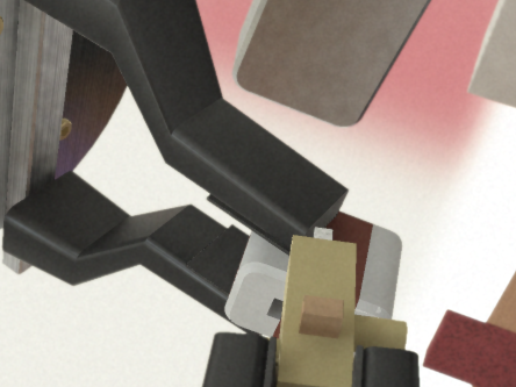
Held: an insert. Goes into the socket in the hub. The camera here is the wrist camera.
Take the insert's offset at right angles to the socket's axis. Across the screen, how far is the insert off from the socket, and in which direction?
3.7 mm to the right

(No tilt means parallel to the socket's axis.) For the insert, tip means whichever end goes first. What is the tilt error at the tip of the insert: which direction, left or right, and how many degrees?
Left, 7°

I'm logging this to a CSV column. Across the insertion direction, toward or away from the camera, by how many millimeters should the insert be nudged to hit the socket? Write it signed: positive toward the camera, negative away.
-27.1

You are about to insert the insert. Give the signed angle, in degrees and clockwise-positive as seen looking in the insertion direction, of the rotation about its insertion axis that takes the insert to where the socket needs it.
+11°

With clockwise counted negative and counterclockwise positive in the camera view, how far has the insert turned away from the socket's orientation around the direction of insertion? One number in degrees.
+11°
